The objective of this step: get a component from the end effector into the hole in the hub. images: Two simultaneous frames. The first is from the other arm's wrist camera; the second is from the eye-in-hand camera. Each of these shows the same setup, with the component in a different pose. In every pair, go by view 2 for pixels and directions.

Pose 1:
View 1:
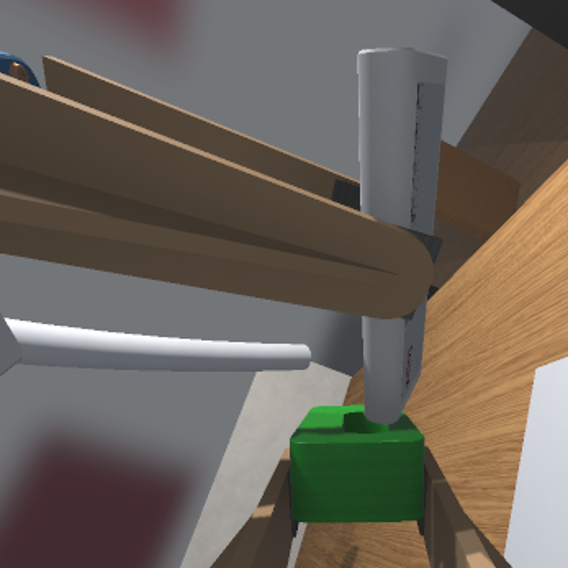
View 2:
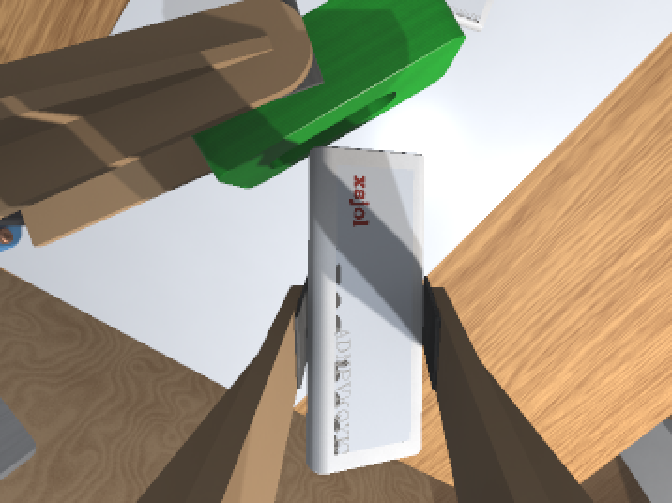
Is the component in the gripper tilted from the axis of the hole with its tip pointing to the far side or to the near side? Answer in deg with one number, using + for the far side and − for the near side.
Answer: 3

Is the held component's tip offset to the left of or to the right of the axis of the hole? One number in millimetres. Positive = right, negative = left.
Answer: 5.7

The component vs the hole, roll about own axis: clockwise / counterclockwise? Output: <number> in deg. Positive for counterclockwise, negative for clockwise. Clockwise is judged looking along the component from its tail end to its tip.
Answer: -23
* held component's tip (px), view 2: (368, 152)
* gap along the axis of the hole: 8.7 mm

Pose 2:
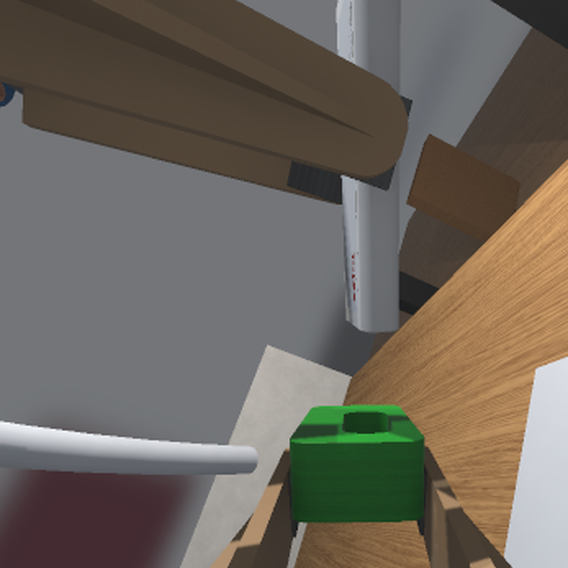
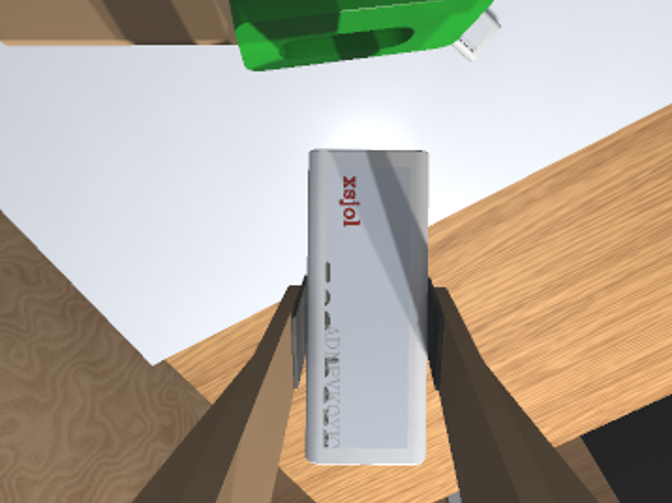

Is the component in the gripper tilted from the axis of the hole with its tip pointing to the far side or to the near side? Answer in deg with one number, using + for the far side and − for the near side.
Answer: 3

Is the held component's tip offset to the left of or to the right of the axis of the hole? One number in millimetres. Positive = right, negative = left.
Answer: 0.5

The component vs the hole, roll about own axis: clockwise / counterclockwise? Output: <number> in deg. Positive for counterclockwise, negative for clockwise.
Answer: 9
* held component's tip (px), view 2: (368, 152)
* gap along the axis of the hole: 31.7 mm

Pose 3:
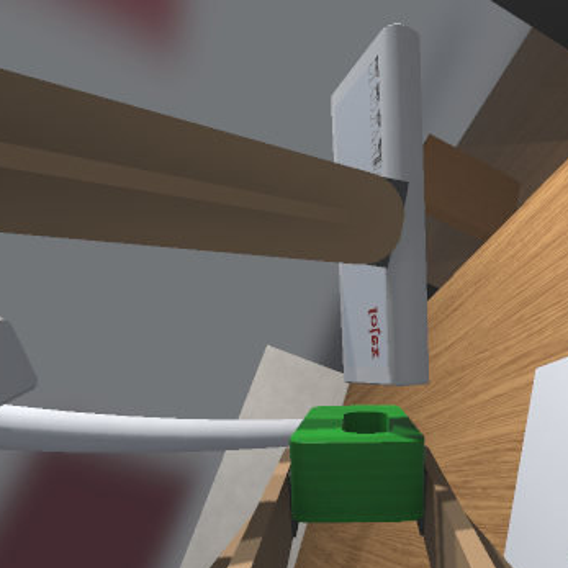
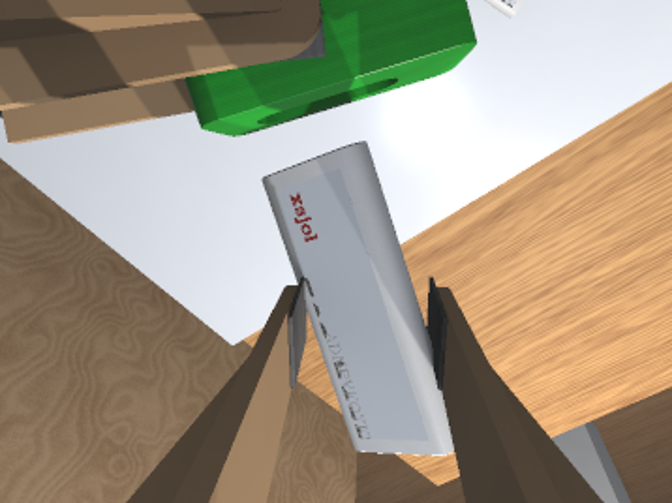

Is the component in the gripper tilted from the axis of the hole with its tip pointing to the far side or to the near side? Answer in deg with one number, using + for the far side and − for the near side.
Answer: 2

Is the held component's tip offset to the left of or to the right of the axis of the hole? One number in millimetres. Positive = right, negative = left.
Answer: -9.1

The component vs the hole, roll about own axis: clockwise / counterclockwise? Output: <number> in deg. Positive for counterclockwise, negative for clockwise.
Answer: 30
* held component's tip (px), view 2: (311, 160)
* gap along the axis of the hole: 13.4 mm

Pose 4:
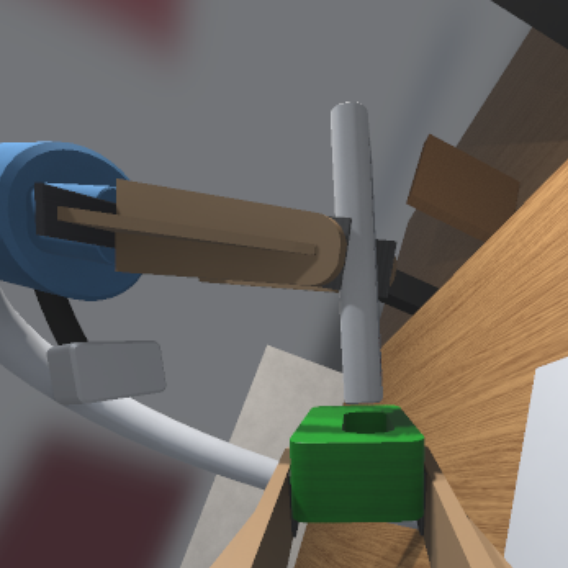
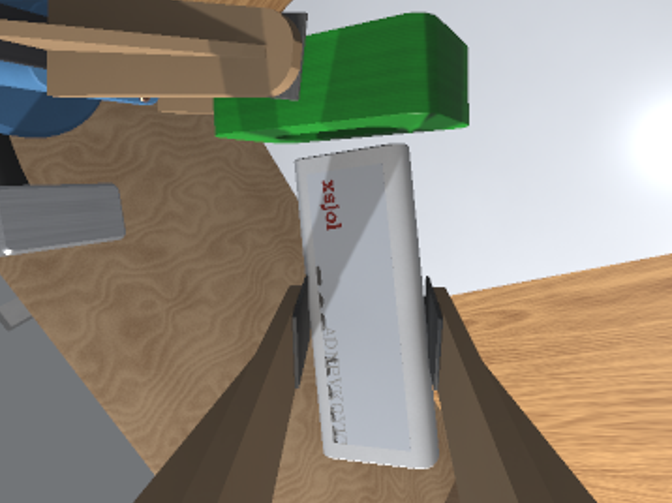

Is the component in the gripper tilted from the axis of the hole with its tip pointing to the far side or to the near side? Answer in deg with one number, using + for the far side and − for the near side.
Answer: 4

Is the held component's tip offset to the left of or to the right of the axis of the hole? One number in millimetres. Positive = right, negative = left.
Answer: 4.0

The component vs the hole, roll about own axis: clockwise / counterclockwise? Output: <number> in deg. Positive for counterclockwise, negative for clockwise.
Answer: -5
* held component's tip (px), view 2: (349, 153)
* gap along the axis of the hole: 6.0 mm

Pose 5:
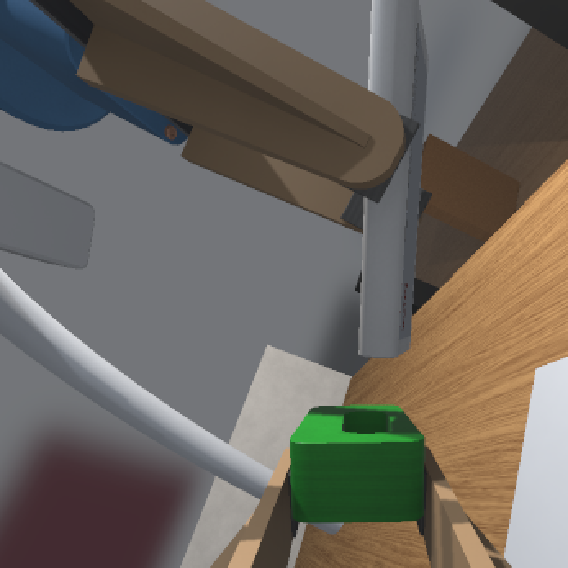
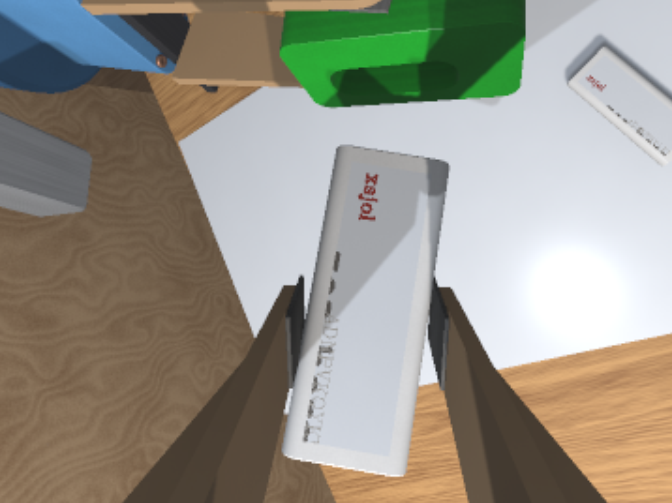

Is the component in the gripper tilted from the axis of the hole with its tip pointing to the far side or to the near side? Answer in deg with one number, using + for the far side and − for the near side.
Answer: -4

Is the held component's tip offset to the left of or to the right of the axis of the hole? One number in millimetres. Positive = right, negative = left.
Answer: 1.5

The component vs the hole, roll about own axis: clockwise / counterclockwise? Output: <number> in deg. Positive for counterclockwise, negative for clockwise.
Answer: -16
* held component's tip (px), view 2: (392, 157)
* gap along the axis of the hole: 22.7 mm

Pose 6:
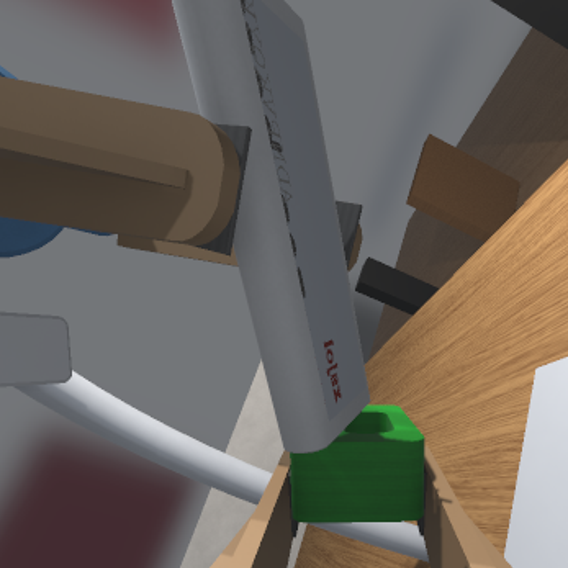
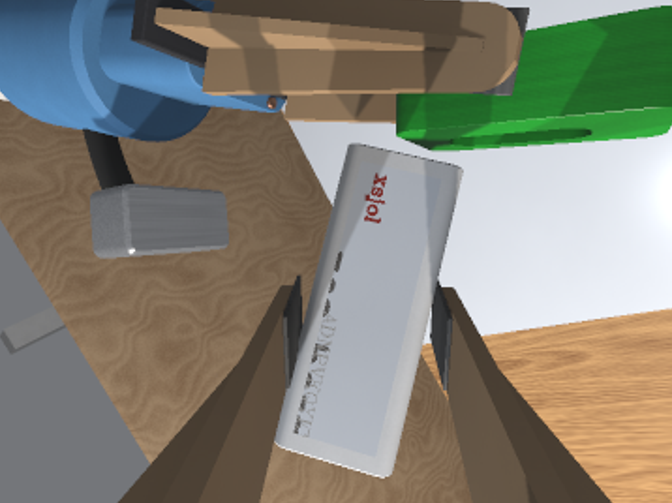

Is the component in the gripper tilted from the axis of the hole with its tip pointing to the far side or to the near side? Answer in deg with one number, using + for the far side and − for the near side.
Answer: 6

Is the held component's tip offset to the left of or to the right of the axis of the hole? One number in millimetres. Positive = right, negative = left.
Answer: -31.9

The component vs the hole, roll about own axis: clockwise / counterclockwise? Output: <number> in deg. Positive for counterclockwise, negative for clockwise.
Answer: -23
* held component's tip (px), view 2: (405, 158)
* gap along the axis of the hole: 5.2 mm
